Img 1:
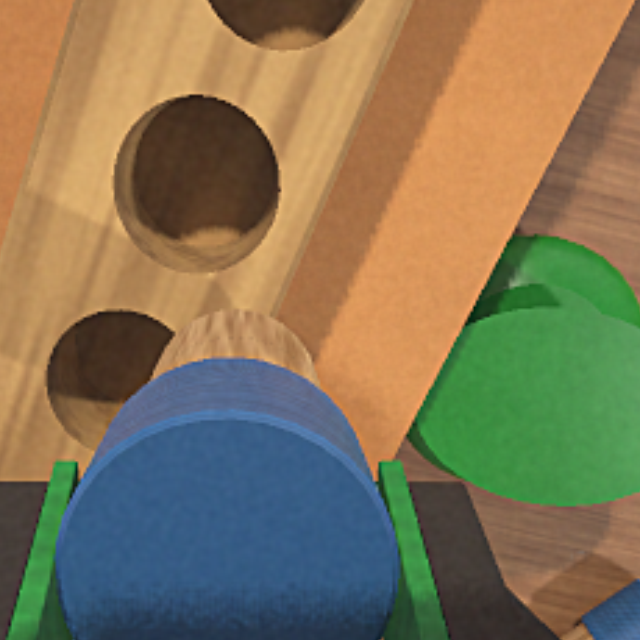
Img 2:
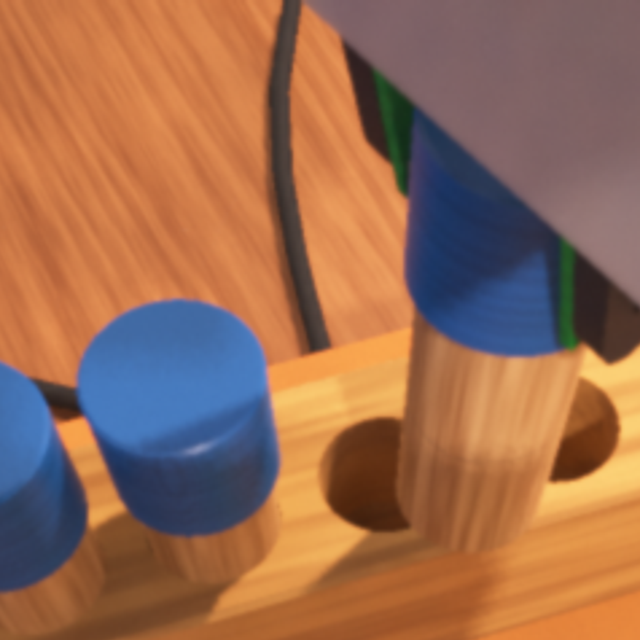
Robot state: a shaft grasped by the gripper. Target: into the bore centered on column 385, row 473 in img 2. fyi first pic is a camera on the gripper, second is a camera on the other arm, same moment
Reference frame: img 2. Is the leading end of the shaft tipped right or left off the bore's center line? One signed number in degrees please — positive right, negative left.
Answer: -3

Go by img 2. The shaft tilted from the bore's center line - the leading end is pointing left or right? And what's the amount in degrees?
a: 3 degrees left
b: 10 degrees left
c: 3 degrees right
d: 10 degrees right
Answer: a

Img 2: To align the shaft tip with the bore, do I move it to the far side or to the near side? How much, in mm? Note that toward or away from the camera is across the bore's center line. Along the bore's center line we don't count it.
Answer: far side, 9.8 mm

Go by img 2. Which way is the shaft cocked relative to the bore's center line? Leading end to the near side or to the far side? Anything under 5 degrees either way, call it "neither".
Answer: neither

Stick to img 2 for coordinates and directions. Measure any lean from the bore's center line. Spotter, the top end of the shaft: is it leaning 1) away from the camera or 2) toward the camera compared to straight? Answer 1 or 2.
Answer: 1

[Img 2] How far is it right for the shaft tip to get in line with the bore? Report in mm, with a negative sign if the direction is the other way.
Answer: -12.6

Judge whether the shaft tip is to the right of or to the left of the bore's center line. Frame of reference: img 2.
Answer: right
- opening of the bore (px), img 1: (122, 386)
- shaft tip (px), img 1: (235, 393)
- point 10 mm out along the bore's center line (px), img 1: (112, 408)
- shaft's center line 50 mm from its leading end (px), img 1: (227, 542)
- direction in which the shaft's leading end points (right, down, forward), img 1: [0.02, -0.38, 0.93]
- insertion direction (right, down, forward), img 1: [0.02, -0.44, 0.90]
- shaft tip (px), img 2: (468, 490)
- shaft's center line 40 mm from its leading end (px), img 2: (513, 261)
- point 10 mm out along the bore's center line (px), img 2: (384, 433)
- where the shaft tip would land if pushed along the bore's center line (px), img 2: (464, 531)
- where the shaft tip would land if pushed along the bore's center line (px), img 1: (236, 369)
